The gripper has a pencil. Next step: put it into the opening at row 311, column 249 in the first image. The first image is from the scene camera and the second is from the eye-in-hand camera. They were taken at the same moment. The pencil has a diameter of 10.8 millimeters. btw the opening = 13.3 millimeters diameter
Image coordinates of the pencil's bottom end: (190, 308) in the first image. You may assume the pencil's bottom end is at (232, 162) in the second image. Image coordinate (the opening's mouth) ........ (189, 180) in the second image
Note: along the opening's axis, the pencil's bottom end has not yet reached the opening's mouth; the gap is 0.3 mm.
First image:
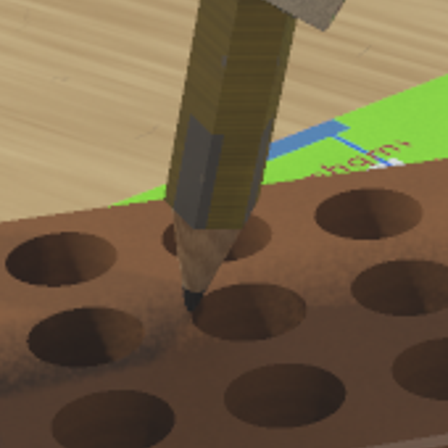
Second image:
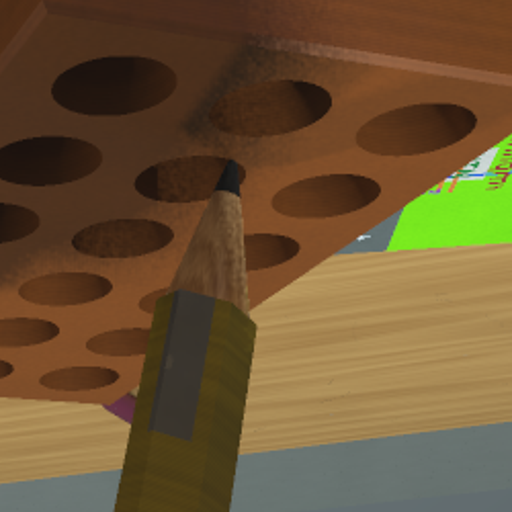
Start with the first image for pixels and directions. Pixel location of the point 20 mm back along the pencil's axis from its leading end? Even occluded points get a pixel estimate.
(214, 183)

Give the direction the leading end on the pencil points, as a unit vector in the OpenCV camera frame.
[-0.18, 0.73, 0.66]

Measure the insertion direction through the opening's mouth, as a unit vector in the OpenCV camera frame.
[0.03, 0.90, 0.44]

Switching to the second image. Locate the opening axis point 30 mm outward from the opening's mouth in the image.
(238, 458)

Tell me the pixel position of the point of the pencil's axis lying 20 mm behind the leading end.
(202, 334)

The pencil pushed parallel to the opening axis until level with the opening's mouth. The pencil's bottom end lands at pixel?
(232, 159)

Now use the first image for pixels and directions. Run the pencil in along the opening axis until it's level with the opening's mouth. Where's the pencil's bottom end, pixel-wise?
(190, 310)

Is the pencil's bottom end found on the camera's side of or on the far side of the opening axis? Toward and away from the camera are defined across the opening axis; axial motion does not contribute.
Far side

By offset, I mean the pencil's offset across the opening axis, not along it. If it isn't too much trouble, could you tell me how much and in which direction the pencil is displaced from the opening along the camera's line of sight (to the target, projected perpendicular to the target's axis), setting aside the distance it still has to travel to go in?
1.1 mm away from the camera

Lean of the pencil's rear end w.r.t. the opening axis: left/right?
Right

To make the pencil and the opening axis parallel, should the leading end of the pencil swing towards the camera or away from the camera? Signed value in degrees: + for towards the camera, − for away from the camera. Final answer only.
17

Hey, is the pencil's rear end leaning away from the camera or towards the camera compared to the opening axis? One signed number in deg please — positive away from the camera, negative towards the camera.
-17

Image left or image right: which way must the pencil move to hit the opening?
Image right

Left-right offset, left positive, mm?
6.7 mm

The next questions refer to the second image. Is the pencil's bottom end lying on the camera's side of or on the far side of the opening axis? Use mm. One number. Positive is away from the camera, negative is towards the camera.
-4.2

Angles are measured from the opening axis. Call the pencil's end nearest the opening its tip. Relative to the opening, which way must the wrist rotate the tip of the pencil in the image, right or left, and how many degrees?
Left, 20 degrees

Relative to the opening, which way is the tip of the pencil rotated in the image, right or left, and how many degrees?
Right, 20 degrees
